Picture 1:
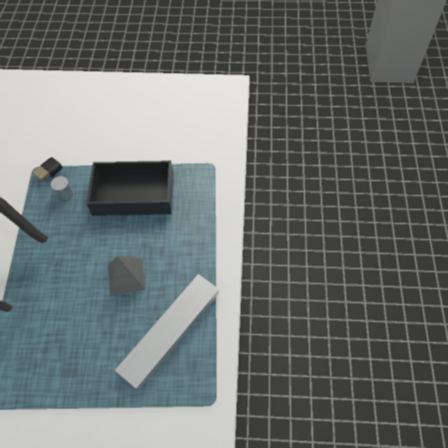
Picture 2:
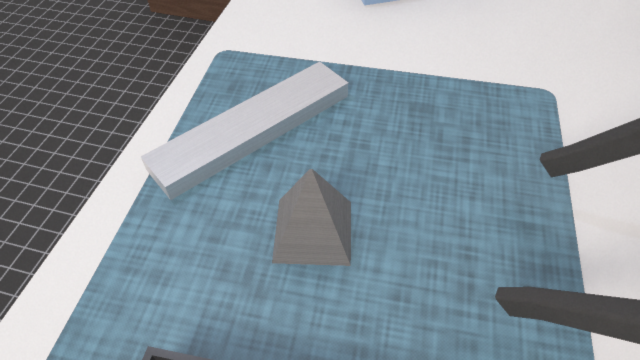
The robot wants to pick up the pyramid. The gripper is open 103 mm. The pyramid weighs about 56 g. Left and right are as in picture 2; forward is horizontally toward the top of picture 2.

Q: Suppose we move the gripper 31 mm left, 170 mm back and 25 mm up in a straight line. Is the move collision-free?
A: Yes.
